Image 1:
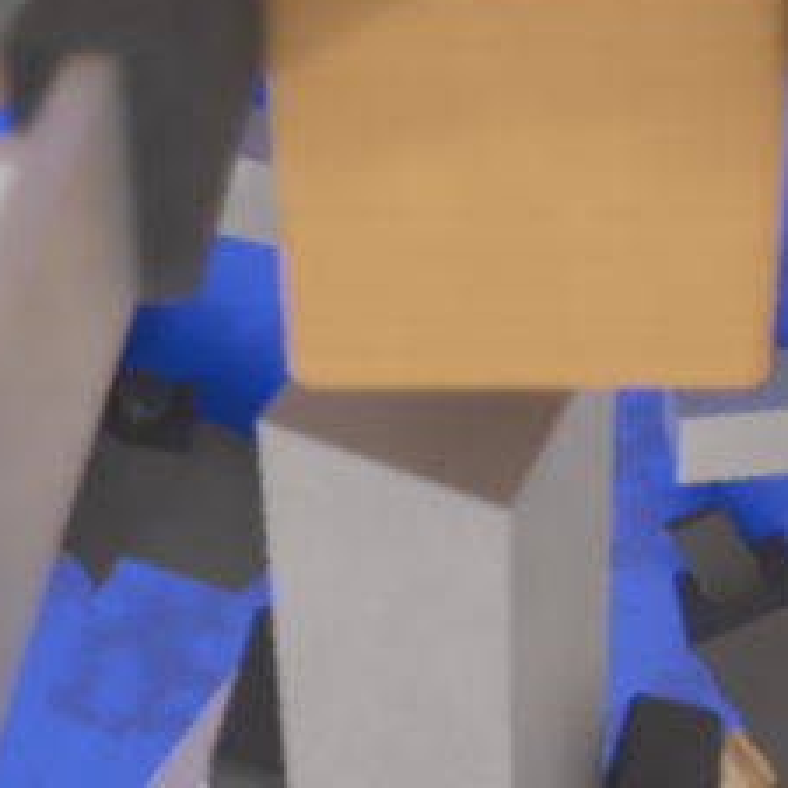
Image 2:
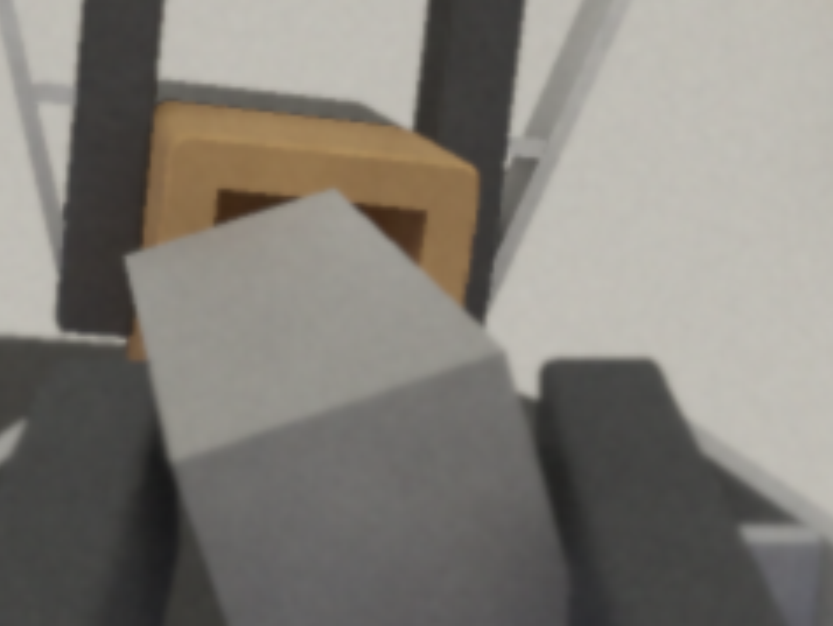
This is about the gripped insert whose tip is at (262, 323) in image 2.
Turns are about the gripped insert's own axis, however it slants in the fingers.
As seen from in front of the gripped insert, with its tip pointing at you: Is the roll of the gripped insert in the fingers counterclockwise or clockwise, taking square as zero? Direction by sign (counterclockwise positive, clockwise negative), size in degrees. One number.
-16

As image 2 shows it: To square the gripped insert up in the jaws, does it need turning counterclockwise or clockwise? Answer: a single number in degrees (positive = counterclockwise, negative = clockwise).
-16

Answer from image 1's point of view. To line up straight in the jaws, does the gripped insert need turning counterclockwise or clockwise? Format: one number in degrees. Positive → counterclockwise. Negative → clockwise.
16
